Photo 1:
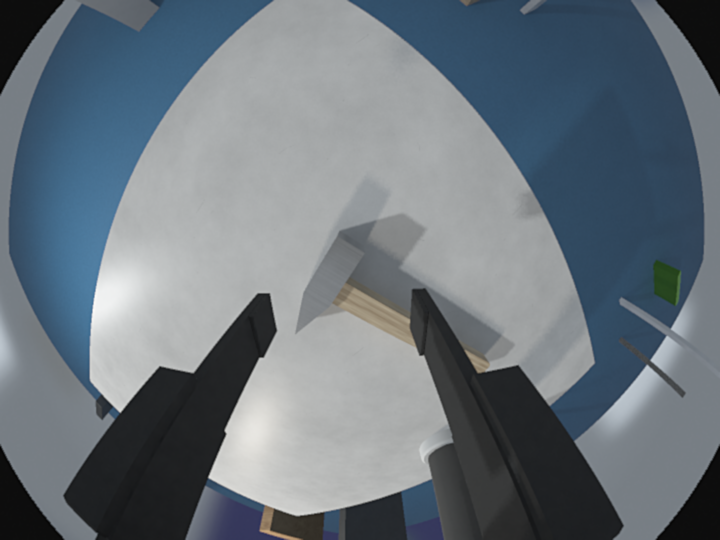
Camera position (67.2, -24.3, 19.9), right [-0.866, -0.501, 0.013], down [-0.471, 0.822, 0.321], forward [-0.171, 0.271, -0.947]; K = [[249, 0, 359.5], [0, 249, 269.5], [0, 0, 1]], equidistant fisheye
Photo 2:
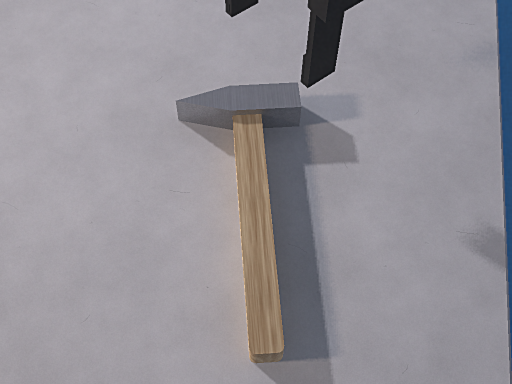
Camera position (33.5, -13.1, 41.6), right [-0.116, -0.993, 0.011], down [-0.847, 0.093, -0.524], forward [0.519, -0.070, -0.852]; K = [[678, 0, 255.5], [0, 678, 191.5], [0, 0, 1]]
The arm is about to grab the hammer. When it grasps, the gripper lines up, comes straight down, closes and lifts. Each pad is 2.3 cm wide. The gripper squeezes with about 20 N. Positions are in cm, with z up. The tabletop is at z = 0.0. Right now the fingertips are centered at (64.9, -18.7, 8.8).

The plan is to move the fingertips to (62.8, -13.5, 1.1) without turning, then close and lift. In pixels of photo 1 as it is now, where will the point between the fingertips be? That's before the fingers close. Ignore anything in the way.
(339, 325)

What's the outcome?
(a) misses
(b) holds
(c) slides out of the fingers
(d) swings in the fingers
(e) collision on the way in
e

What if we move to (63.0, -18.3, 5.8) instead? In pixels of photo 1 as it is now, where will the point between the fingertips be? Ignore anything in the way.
(366, 306)

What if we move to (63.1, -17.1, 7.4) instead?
(356, 334)

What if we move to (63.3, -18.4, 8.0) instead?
(366, 320)

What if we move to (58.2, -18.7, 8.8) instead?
(441, 358)
